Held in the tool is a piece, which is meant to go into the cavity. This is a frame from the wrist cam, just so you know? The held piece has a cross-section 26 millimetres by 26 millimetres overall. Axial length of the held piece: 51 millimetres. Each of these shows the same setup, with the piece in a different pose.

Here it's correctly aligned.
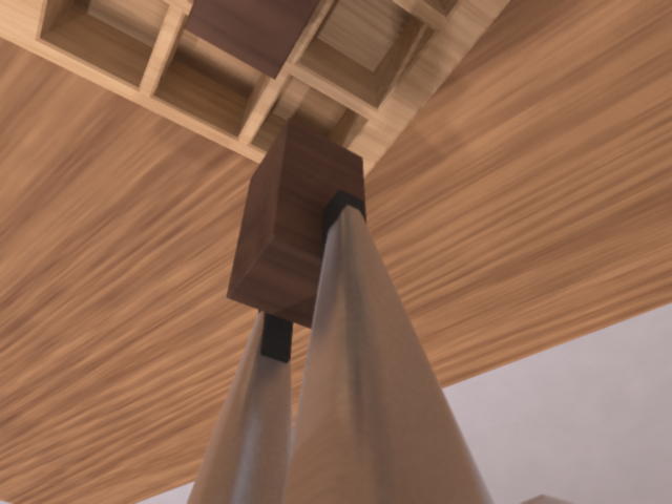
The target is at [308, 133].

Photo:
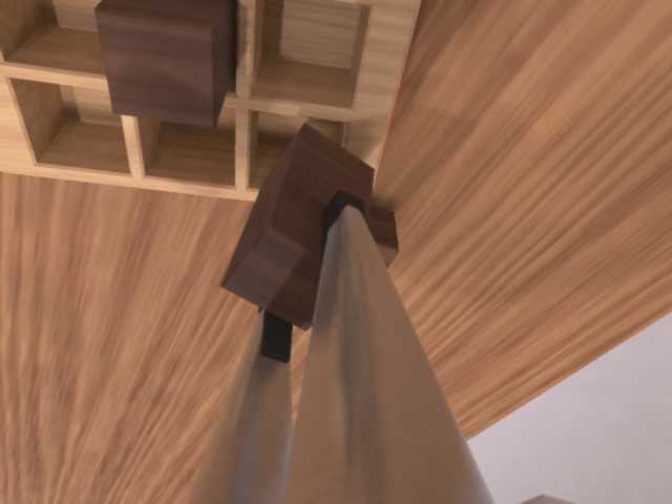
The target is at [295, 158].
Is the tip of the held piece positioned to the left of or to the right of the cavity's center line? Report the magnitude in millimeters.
7.4 mm right
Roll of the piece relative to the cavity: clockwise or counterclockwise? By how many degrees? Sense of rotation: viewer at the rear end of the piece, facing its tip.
25.2° clockwise
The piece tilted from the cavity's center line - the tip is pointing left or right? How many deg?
6.9° right

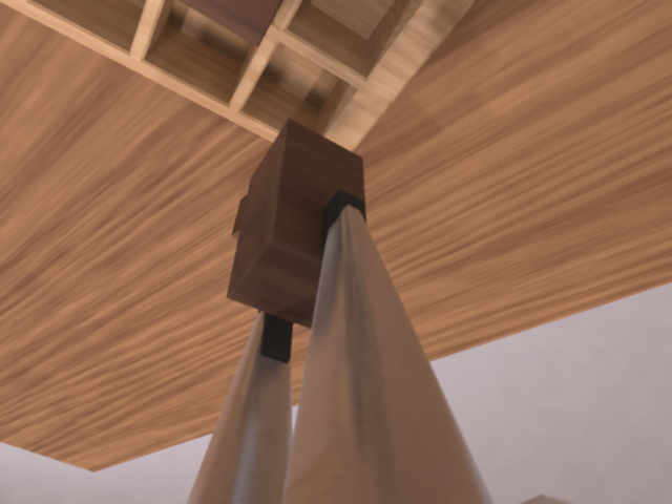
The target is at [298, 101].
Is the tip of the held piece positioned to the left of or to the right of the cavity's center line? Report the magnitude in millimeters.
5.8 mm right
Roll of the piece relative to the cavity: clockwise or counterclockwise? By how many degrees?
0.0°
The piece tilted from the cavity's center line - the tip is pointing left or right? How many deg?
1.8° left

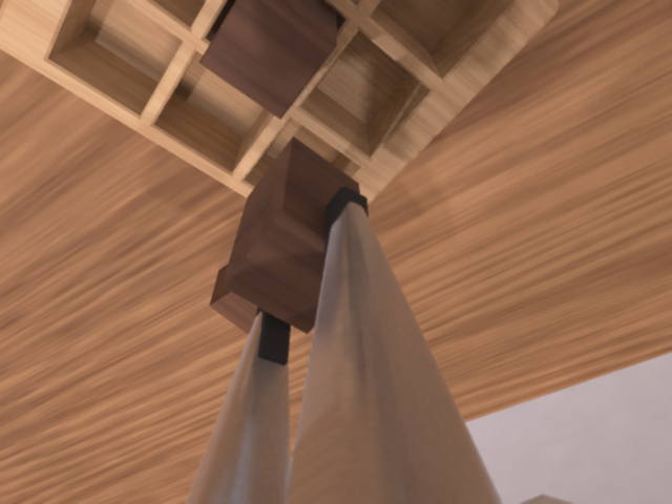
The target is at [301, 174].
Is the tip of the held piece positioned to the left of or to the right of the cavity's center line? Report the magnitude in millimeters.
0.8 mm right
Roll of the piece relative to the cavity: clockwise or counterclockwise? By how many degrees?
0.2° counterclockwise
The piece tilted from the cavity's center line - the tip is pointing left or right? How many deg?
0.1° right

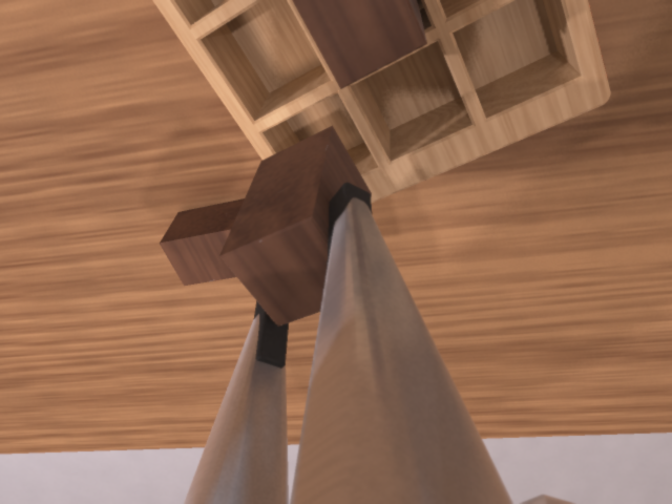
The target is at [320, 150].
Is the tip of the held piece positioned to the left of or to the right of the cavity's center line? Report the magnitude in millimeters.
0.7 mm right
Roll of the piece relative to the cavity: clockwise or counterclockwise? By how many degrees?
0.0°
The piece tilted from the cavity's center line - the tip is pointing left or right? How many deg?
0.2° right

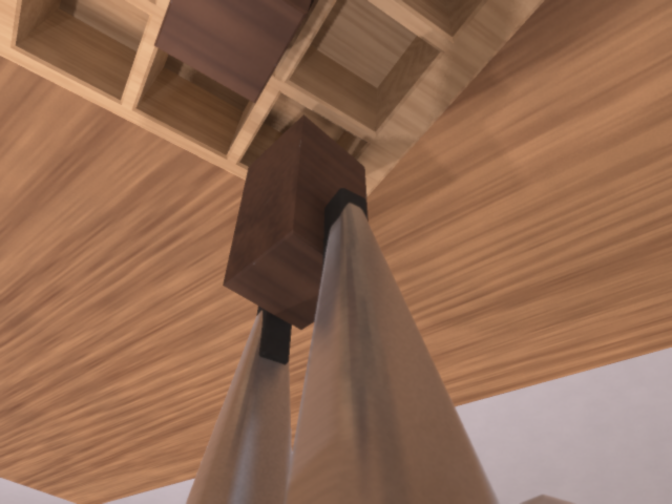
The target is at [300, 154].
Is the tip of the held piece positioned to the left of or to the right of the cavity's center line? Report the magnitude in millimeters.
2.5 mm right
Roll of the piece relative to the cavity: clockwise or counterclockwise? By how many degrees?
12.8° clockwise
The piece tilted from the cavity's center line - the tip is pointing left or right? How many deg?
3.8° left

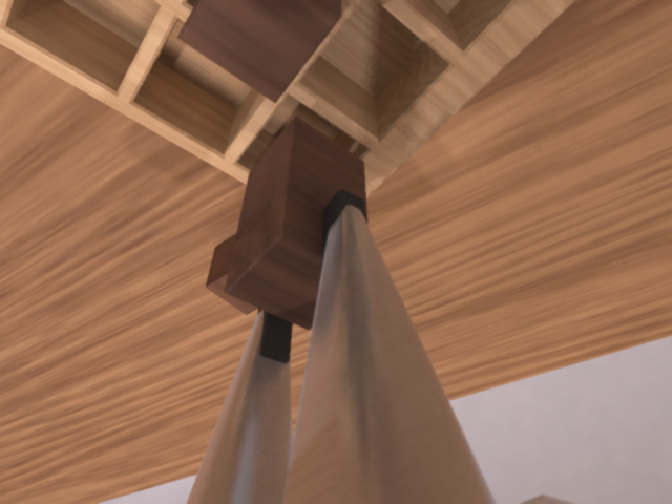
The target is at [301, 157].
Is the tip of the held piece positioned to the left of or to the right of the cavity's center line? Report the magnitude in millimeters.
1.7 mm right
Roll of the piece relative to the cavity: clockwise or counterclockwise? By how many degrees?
0.0°
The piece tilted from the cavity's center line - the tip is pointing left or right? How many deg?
0.0°

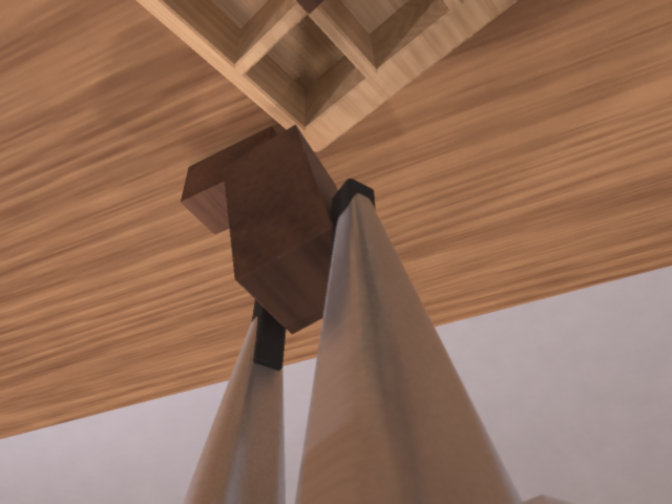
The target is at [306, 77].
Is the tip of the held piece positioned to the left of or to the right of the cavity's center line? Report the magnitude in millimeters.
7.8 mm left
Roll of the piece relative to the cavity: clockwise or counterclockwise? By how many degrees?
14.6° clockwise
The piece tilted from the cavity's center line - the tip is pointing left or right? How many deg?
9.5° left
